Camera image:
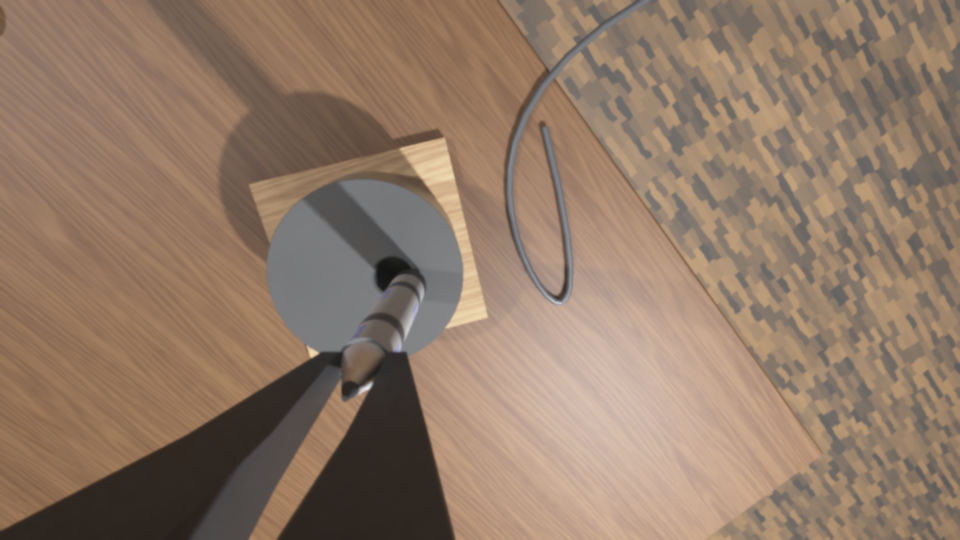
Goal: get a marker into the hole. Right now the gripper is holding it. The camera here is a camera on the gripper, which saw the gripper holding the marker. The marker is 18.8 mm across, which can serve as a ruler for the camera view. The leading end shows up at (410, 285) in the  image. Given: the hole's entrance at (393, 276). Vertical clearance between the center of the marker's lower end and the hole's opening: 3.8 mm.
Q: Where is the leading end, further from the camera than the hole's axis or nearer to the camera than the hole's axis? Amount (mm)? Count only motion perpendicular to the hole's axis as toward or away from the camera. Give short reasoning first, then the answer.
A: Leading end at (410, 285), hole at (393, 276)
Gap along the axis ≈ 3.8 mm
Pushed straight in, it lands at (410, 283)
Its miss has a component of 3.9 px further from the camera
Scale that way ≈ 1.67 px/mm
Offset = 3.9 / 1.67 = 2.3 mm
Answer: Further, 2.3 mm
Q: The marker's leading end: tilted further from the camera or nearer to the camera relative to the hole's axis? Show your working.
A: Leading end at (410, 285)
50 mm back along its center line: (396, 309)
If it were straight, that would be at (407, 316)
The difference has a component of 4.5 px nearer to the camera
At about 1.99 px/mm, that's 4.5 / 1.99 = 2.3 mm
Its back end leans asin(2.3 / 50) = 3° that way, so its leading end points further from the camera
Answer: Further
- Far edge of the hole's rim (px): (390, 295)
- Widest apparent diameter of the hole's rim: 40 px
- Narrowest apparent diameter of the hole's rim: 37 px
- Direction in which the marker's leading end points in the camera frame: [0.00, -0.21, 0.98]
